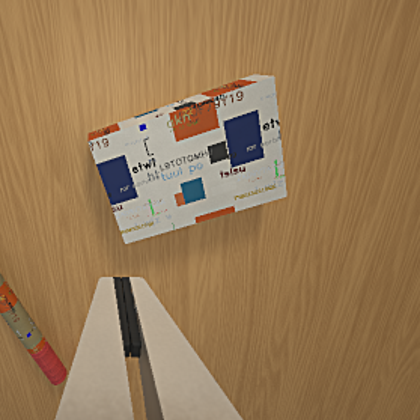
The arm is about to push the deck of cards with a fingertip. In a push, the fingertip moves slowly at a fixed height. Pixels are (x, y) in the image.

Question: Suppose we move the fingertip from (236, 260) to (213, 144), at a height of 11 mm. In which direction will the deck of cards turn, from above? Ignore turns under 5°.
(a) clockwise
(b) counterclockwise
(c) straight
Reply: b
